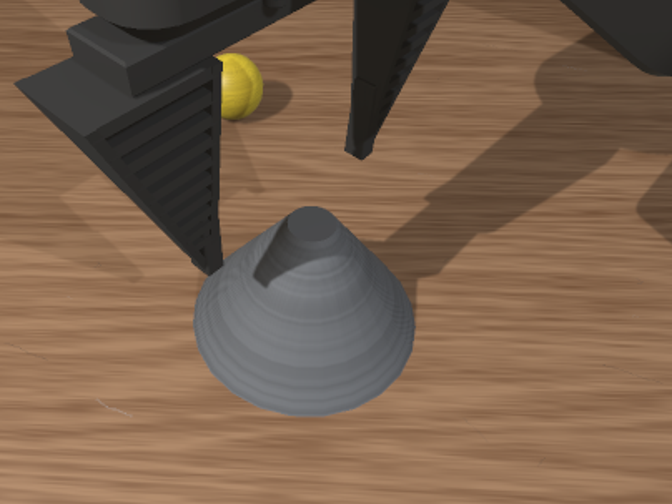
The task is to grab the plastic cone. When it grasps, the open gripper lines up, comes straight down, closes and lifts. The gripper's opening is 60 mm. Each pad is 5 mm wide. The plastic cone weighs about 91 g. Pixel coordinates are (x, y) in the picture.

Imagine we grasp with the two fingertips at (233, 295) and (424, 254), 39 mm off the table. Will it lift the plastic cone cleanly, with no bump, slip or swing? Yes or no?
No
